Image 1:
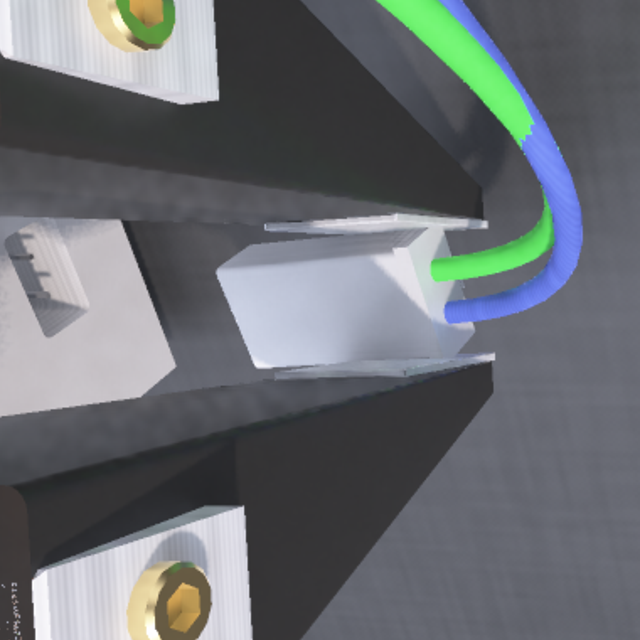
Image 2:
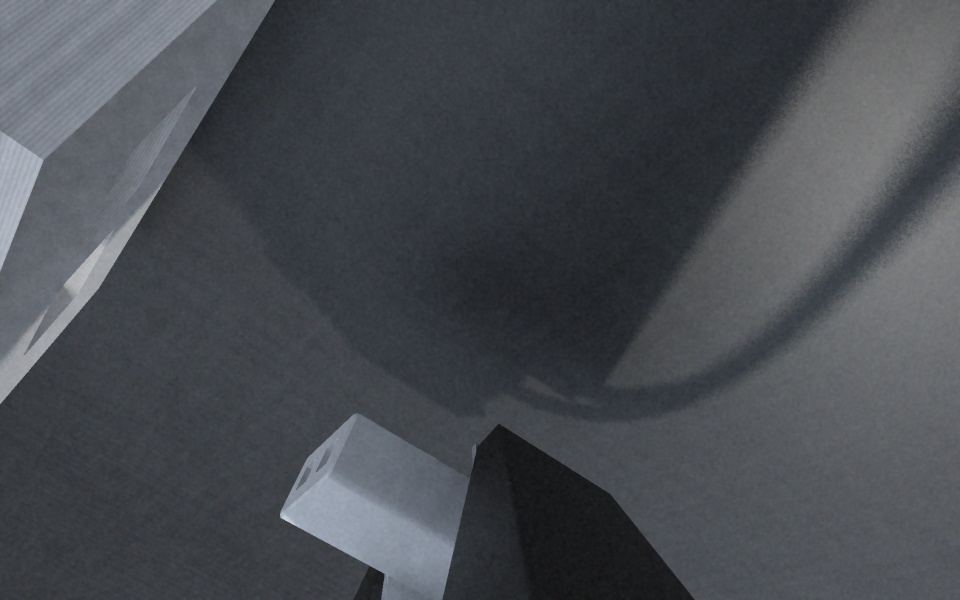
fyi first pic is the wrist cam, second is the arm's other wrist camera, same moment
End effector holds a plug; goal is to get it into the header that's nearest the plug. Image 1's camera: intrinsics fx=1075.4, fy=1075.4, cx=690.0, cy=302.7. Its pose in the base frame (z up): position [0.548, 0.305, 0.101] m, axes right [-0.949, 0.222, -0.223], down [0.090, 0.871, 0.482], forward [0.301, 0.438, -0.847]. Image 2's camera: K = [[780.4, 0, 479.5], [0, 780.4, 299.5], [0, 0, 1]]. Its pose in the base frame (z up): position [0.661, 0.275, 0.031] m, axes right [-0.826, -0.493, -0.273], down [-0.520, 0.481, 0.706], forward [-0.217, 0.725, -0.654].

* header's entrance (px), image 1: (49,276)
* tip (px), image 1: (253,306)
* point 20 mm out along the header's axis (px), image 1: (171,278)
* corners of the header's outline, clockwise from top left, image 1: (1,240), (51,212), (91,309), (46,340)
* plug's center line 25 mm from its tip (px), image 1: (416,293)
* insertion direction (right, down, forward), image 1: [-0.97, -0.02, 0.24]
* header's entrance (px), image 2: (68,293)
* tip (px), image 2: (316,465)
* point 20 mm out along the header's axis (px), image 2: (247,406)
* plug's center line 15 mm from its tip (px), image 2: (427,528)
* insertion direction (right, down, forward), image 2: [-0.76, -0.58, -0.31]
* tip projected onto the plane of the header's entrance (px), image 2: (62,306)
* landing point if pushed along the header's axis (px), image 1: (64,301)

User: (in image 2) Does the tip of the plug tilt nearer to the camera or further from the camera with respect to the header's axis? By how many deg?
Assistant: further, 5°

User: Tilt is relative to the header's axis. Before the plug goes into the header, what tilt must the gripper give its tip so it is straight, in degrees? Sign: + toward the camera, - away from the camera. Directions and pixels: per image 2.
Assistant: +5°

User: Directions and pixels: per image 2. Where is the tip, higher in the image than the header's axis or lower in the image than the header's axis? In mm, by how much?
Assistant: lower, 1.4 mm

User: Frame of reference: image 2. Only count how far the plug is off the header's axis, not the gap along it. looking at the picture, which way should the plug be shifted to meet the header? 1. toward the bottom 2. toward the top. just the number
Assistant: 2

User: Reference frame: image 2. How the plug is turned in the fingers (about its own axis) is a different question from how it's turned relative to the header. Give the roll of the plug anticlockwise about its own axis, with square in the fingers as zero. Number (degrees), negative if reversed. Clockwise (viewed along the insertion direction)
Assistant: +25

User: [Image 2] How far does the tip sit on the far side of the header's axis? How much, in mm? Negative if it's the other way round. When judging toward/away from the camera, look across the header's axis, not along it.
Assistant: +4.2

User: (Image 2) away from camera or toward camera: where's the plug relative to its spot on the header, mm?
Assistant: away from camera, 4.2 mm

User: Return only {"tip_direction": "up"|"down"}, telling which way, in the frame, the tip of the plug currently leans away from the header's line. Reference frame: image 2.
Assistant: {"tip_direction": "down"}

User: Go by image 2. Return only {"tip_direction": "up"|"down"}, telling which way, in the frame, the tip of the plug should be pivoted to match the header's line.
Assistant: {"tip_direction": "up"}
